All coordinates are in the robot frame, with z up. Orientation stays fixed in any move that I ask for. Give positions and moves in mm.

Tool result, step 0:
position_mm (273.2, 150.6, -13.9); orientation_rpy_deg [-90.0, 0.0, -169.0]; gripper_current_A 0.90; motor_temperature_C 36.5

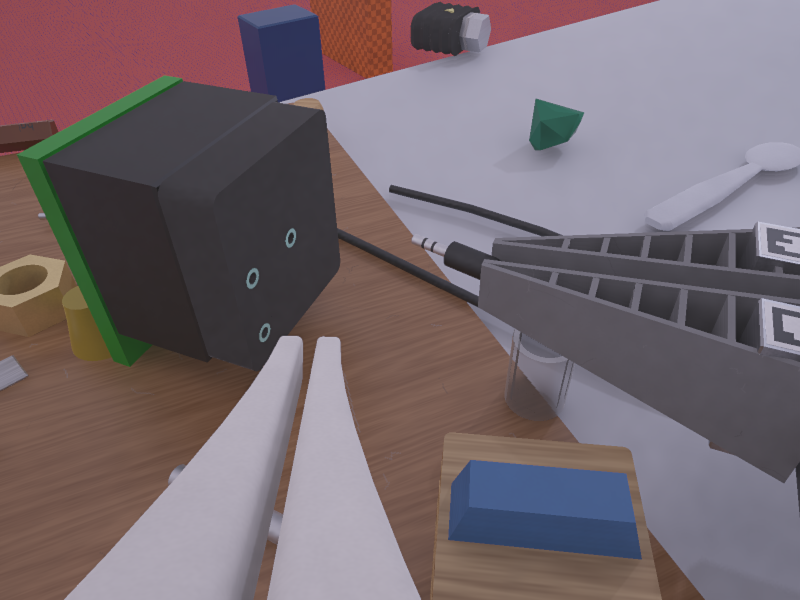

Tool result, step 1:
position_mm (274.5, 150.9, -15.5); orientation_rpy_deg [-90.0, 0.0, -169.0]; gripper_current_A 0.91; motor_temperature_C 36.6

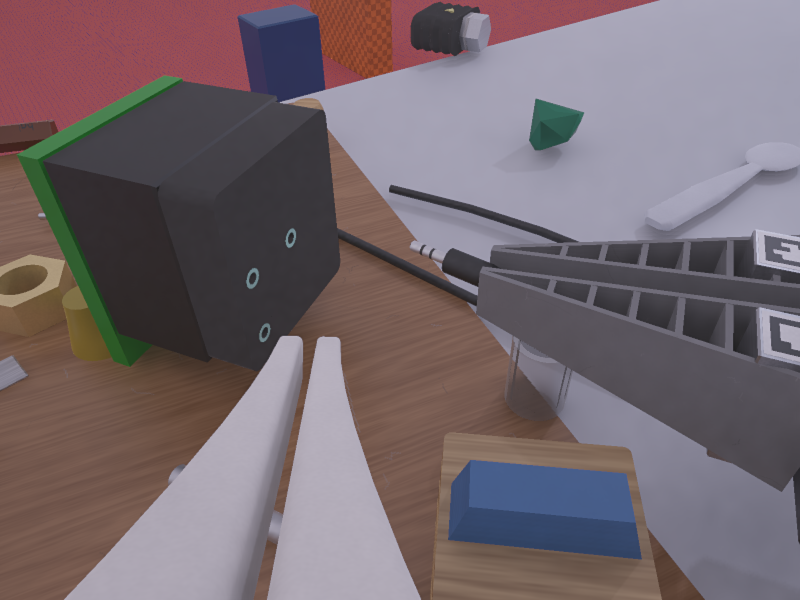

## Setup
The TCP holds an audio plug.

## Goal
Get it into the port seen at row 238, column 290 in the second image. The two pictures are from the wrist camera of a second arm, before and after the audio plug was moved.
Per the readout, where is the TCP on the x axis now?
274.5 mm

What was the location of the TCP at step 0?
(273.2, 150.6, -13.9)
